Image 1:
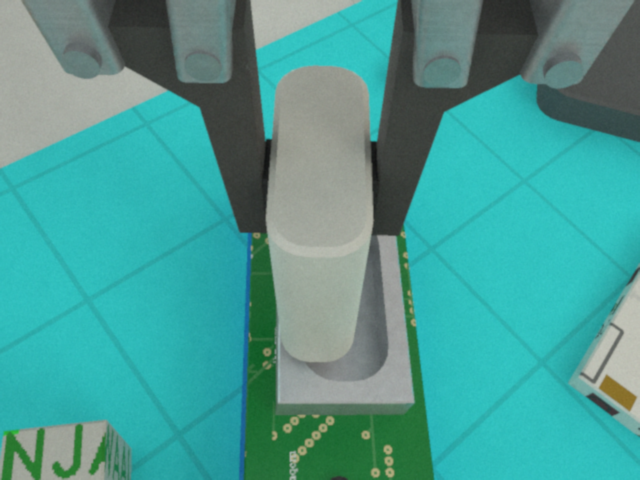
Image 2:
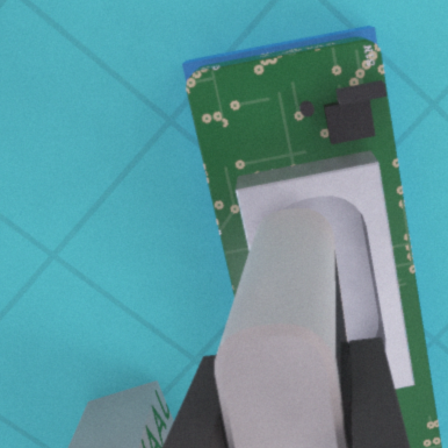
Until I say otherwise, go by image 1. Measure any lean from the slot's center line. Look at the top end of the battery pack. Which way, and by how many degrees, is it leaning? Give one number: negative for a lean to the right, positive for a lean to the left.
+5.6°
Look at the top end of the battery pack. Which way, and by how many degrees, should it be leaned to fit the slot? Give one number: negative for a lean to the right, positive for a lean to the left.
-5.6°
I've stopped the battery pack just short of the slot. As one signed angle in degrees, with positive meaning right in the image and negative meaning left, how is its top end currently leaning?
-5.6°
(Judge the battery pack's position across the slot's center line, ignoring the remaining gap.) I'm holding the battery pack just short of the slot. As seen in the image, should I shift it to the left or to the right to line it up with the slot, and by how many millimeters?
To the right, 5.9 mm
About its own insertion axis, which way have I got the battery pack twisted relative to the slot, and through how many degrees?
Clockwise, through 2.7 degrees.
